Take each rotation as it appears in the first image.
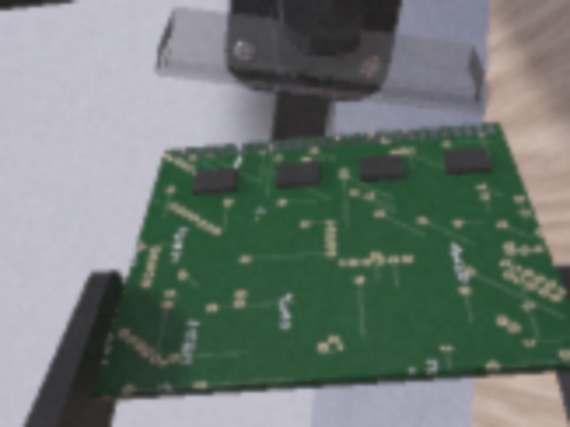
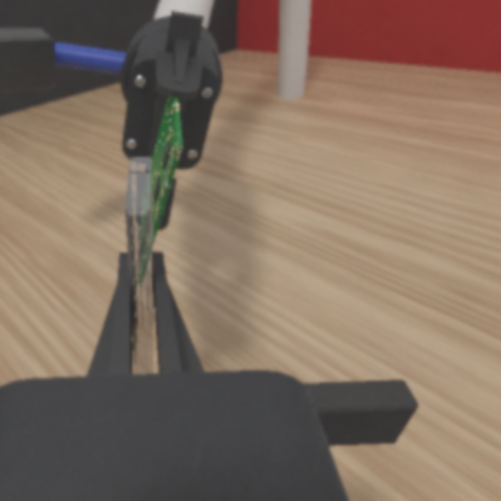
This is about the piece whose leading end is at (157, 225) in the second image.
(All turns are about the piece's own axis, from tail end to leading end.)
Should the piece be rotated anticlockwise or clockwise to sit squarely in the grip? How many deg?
Clockwise, 4°
